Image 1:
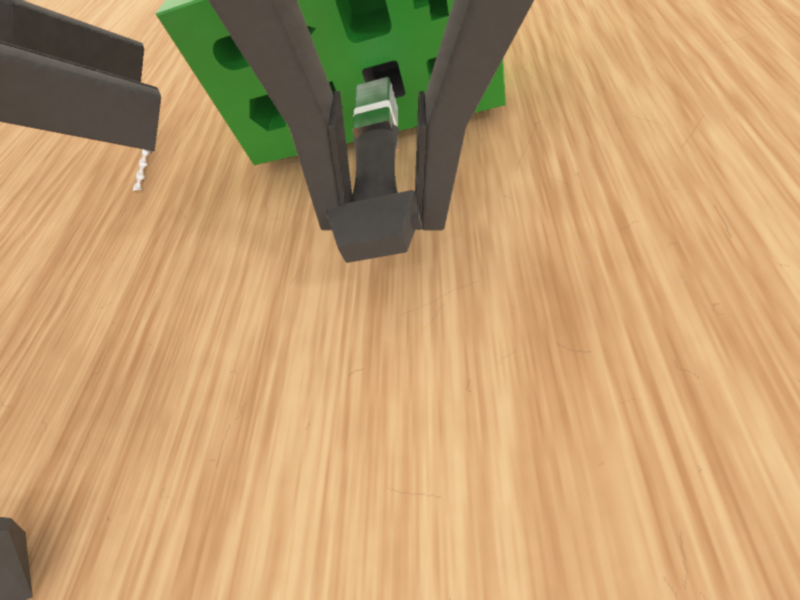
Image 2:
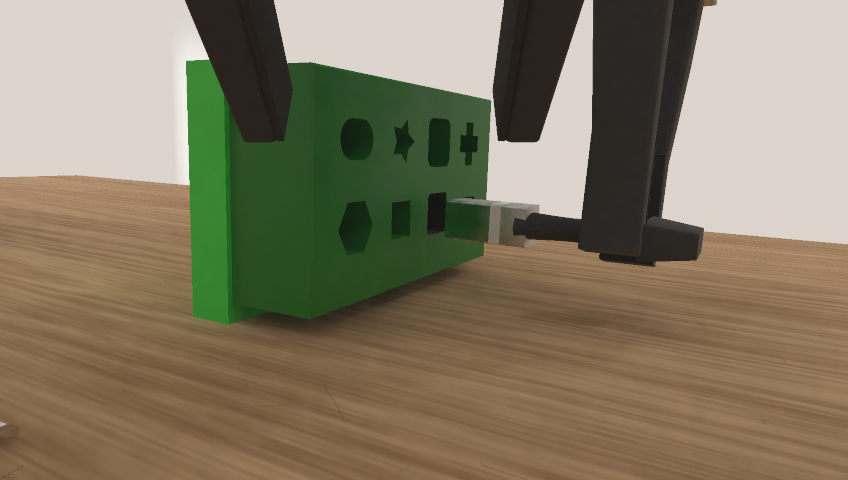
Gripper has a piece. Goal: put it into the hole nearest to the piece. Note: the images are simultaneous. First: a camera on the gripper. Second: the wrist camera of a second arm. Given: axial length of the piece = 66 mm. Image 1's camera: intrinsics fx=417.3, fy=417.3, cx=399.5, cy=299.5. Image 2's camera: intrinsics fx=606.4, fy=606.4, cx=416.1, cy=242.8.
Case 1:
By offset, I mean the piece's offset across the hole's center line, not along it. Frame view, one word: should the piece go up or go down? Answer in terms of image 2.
up
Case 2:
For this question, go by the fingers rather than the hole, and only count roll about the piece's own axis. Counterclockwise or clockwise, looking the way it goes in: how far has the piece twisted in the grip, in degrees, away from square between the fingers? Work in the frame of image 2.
counterclockwise, 14 degrees
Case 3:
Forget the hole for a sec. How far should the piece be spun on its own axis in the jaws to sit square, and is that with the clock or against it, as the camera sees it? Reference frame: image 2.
14 degrees with the clock
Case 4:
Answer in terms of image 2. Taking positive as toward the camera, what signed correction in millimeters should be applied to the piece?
-2.3 mm
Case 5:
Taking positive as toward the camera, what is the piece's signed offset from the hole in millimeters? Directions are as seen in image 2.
+2.3 mm
